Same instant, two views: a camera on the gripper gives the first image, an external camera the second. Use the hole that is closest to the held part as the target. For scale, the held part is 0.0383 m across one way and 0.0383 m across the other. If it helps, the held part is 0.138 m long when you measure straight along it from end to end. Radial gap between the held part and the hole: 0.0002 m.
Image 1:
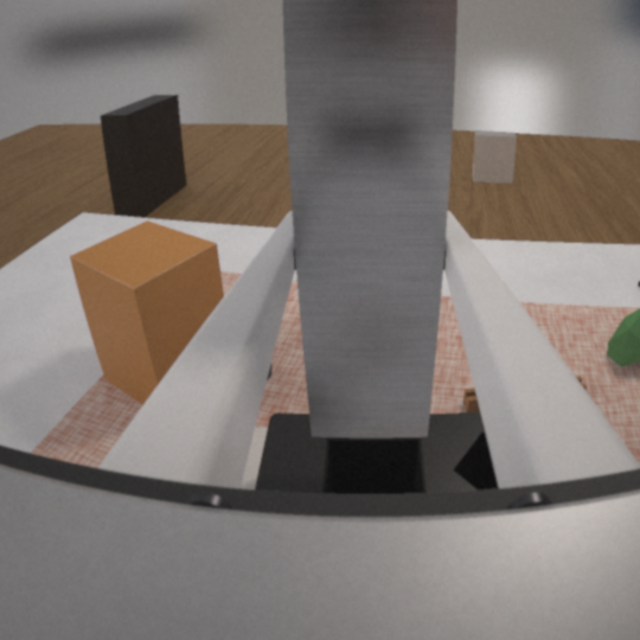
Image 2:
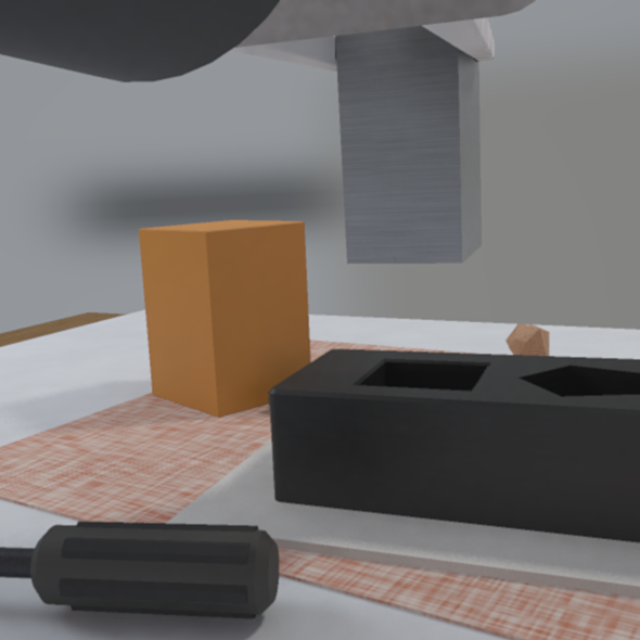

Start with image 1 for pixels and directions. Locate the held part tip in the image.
[369, 397]
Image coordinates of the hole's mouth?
[374, 472]
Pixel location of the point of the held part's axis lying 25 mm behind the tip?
[369, 345]
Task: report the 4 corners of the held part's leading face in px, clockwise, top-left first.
[320, 362], [418, 362], [427, 436], [311, 436]
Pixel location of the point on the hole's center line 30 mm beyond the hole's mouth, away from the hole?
[374, 422]
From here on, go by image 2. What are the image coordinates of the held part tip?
[416, 254]
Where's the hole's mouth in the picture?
[424, 373]
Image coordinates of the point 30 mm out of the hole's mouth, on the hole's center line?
[422, 289]
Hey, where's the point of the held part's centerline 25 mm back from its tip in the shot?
[414, 181]
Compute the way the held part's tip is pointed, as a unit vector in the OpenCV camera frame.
[0.07, 0.97, 0.23]
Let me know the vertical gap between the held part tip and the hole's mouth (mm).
42
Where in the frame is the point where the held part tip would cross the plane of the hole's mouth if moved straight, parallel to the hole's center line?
[419, 372]
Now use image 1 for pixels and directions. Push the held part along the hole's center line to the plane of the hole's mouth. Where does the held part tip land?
[369, 470]
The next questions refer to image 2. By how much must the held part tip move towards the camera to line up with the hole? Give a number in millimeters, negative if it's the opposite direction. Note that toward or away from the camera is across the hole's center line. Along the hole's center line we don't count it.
+1
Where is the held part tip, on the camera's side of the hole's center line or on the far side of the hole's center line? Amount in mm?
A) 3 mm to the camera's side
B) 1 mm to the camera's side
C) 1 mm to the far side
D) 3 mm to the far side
C
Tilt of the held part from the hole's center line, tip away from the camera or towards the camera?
away
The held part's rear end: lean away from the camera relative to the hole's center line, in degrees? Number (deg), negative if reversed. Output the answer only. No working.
-3
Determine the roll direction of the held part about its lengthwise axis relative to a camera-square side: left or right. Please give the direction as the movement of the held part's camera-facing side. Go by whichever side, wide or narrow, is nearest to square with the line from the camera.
left
